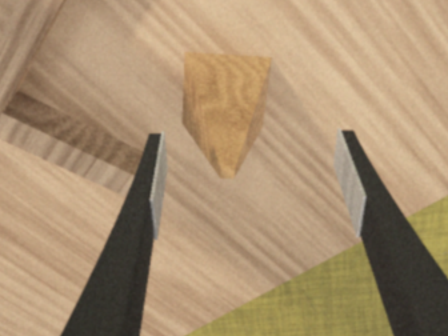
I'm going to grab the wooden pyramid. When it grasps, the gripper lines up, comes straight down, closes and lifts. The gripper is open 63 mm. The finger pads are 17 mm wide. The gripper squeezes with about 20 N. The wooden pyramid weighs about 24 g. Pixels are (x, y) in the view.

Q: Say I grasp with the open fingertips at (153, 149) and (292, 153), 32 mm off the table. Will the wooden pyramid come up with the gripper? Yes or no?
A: Yes
